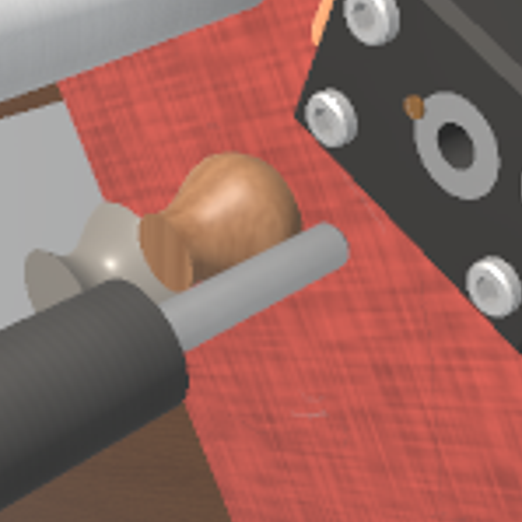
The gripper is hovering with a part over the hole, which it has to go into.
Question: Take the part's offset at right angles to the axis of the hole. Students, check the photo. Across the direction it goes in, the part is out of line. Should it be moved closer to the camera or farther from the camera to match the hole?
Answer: Closer
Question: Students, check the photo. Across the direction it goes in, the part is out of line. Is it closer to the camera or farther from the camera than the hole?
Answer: Farther
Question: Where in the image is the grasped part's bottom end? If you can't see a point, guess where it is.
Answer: (336,242)
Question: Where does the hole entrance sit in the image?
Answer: (456,146)
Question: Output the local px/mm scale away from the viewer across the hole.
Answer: 8.1
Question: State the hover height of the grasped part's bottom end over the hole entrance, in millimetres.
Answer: 6.9 mm
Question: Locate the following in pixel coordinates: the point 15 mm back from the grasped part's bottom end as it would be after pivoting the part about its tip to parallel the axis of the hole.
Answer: (176,322)
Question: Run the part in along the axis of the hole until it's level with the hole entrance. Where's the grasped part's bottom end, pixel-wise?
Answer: (397,211)
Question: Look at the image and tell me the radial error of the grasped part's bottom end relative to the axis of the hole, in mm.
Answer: 11.3 mm
